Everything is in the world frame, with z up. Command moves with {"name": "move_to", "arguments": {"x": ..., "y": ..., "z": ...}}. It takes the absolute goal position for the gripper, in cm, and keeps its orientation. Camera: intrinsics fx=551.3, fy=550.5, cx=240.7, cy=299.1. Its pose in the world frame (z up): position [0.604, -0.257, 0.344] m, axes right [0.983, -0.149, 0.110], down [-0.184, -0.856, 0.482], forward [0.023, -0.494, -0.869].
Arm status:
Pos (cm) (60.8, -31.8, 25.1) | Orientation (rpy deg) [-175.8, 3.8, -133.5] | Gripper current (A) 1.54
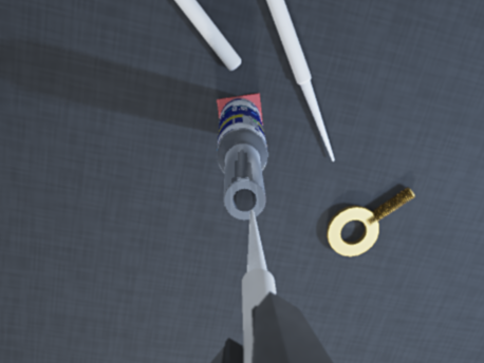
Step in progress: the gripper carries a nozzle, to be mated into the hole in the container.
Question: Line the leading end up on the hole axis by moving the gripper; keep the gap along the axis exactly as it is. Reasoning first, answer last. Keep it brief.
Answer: Now at (60.8, -31.8, 25.1)
Move by (-0.2, -0.1, 0.0)
x: 60.8 - 0.2 = 60.6
y: -31.8 - 0.1 = -31.9
z: 25.1 + 0.0 = 25.1
Answer: {"name": "move_to", "arguments": {"x": 60.6, "y": -31.9, "z": 25.1}}

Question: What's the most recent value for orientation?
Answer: [-175.8, 3.8, -133.5]
